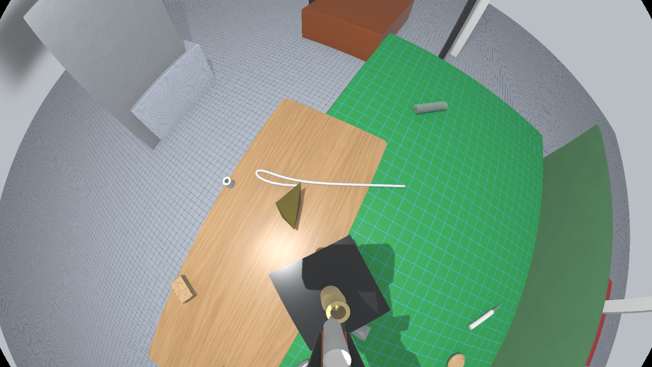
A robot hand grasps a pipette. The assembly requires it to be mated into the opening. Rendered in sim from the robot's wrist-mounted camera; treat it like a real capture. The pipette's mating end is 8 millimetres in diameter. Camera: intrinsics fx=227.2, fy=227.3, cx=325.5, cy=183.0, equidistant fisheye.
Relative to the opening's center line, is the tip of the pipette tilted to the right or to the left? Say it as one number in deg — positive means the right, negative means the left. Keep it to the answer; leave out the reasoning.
1.4

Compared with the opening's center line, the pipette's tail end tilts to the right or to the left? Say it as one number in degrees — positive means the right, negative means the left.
-1.4

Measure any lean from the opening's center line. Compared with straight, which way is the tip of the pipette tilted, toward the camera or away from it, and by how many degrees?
Away from the camera, 4.3°

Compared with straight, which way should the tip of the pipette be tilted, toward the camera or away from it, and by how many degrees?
Toward the camera, 4.3°
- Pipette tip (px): x=330, y=316
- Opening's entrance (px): x=338, y=312
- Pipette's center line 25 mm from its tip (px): x=331, y=323
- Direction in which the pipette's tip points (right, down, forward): [-0.01, 0.37, 0.93]

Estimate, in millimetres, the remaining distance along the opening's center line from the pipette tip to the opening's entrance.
Unclear from this far: probably 0 to 17 mm. A closer look would help.
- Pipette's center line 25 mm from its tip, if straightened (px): x=333, y=326
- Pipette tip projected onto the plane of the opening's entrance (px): x=330, y=314
